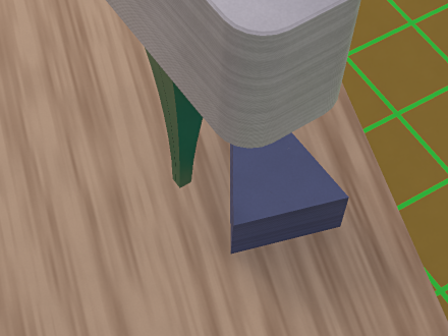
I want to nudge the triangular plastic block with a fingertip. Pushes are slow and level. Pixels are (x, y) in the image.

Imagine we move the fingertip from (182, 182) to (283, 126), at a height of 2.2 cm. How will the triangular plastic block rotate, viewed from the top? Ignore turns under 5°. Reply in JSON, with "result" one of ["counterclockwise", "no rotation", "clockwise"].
{"result": "clockwise"}
